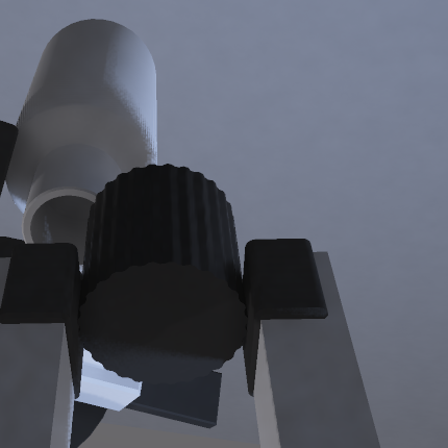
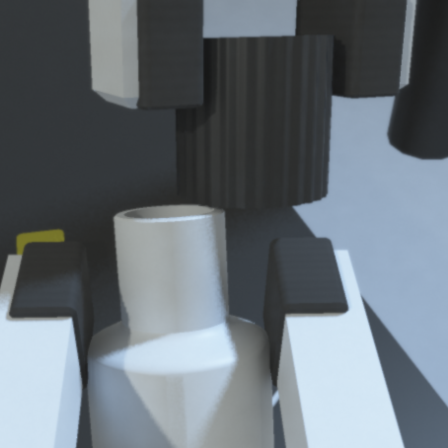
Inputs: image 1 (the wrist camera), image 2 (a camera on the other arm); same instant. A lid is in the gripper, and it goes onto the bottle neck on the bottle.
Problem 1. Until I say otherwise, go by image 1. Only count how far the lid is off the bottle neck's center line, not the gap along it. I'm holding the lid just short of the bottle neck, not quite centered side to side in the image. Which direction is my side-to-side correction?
Leftward.

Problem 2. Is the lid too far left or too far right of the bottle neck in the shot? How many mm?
Right, 14 mm

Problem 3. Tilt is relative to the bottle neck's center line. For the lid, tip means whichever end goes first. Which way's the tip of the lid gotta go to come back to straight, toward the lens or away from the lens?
Away

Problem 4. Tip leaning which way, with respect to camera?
Toward the camera.

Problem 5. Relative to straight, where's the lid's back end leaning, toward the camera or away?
It's leaning away from the camera.

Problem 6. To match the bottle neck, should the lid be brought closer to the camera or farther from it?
Farther

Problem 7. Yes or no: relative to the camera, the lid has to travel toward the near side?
No
